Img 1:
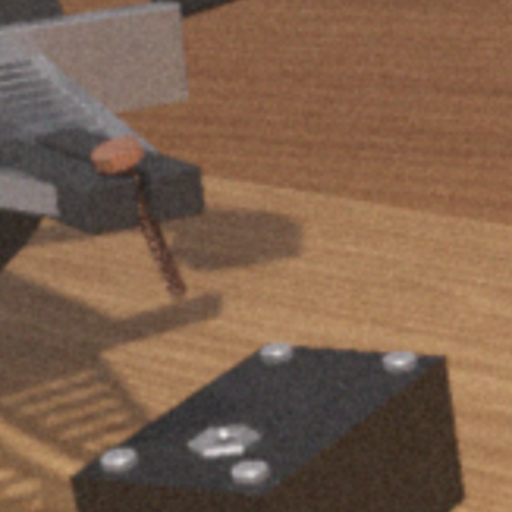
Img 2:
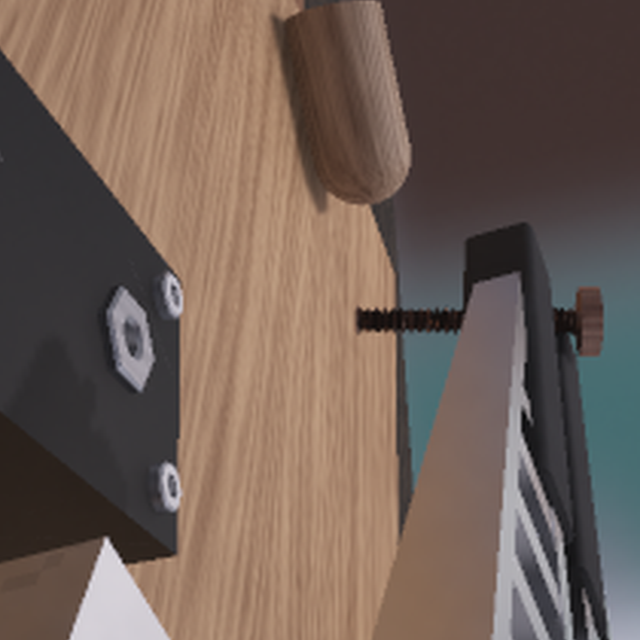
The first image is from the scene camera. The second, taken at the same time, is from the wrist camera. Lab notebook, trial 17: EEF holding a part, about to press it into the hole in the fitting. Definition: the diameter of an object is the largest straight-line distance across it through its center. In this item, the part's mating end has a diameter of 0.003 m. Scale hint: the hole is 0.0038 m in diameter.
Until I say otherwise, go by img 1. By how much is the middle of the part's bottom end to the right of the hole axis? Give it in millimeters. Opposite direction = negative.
-3
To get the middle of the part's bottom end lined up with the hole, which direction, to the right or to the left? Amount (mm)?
Right, 3 mm
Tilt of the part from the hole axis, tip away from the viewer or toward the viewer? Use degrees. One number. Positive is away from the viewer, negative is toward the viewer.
+7
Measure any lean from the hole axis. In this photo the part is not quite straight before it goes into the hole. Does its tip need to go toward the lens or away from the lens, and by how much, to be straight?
Toward the lens, 7°
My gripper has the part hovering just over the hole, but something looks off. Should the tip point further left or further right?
Further left.
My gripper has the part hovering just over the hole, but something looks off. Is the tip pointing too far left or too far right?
Too far right.
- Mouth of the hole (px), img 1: (224, 437)
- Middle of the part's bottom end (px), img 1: (179, 295)
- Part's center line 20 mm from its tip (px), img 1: (127, 177)
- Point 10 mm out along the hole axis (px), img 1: (213, 376)
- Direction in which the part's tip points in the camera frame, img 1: [0.29, 0.78, 0.56]
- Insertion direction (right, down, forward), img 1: [0.11, 0.90, 0.43]
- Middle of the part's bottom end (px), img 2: (356, 320)
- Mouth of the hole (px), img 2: (133, 337)
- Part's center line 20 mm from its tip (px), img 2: (552, 321)
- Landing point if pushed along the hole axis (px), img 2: (139, 363)
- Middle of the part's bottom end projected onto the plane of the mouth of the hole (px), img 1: (206, 440)
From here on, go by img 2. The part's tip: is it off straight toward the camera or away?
Toward, by 9°.
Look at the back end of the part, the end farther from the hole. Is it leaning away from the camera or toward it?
Away
